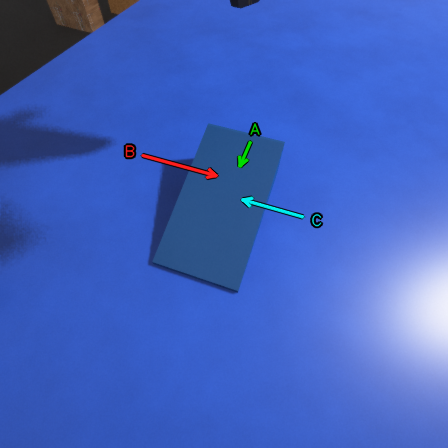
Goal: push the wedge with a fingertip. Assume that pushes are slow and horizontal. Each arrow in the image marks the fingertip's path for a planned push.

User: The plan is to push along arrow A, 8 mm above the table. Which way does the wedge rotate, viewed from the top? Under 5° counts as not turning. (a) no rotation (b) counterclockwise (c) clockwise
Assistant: a
